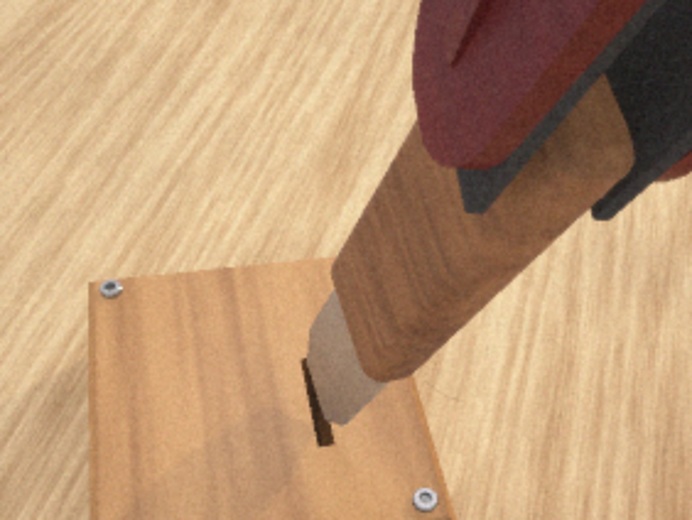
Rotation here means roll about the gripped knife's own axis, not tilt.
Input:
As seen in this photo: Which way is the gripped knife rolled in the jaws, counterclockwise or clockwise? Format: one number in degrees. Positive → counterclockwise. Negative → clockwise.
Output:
10.2
